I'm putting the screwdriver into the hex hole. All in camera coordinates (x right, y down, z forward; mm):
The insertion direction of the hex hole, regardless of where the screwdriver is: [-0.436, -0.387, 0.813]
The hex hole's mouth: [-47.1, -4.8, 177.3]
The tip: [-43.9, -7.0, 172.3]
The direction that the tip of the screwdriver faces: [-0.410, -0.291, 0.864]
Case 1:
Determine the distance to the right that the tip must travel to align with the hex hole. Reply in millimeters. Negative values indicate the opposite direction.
-1.4
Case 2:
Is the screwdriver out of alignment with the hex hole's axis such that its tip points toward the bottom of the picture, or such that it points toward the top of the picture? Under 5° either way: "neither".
down
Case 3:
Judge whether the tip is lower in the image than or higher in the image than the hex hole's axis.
higher
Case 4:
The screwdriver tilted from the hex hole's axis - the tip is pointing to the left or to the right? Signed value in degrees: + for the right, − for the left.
1
